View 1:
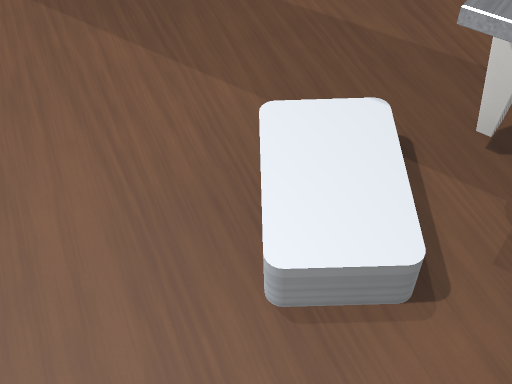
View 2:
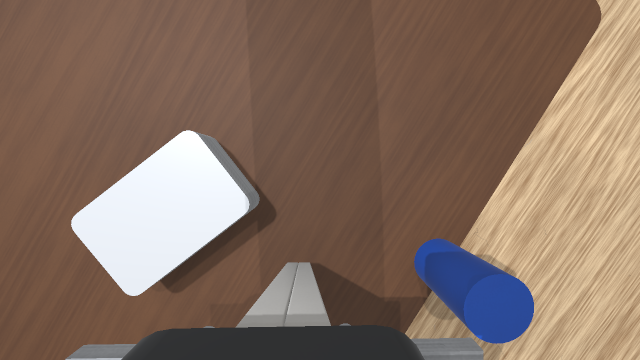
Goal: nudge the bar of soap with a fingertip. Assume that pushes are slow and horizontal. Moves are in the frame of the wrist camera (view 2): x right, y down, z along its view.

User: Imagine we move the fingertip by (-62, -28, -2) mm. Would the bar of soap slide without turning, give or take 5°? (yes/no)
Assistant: yes

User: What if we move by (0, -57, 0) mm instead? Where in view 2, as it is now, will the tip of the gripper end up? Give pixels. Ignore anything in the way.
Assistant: (298, 164)

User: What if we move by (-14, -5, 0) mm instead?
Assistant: (273, 259)

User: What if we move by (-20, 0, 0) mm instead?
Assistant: (263, 267)

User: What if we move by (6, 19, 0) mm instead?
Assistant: (309, 302)
